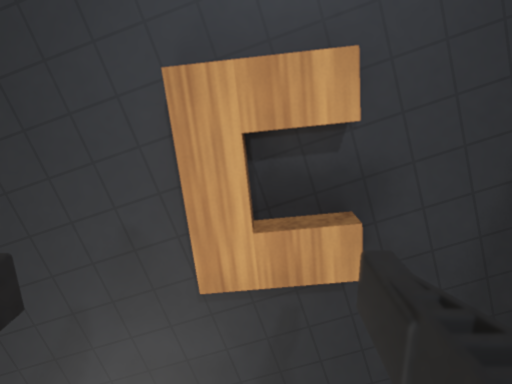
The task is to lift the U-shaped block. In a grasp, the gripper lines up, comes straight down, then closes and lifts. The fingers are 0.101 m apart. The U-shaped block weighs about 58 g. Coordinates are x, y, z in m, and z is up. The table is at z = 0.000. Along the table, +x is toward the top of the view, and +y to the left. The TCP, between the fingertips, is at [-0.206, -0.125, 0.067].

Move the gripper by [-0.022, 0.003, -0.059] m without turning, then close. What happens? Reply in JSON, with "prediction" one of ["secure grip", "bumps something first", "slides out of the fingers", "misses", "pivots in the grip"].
{"prediction": "bumps something first"}

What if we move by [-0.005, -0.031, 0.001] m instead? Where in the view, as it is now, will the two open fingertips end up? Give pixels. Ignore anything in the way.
[121, 300] and [463, 299]
